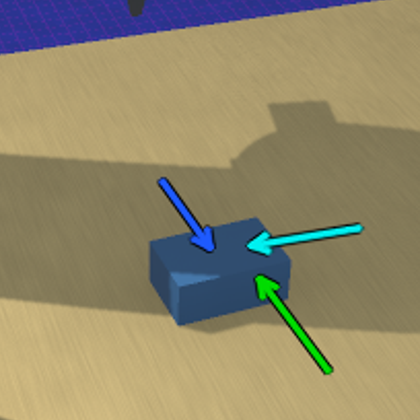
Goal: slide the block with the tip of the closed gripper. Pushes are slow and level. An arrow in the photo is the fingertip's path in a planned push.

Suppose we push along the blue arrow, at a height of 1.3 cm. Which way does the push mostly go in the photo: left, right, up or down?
down

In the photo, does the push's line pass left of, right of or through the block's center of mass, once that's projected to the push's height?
Through it

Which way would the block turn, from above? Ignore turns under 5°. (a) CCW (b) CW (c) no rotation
c
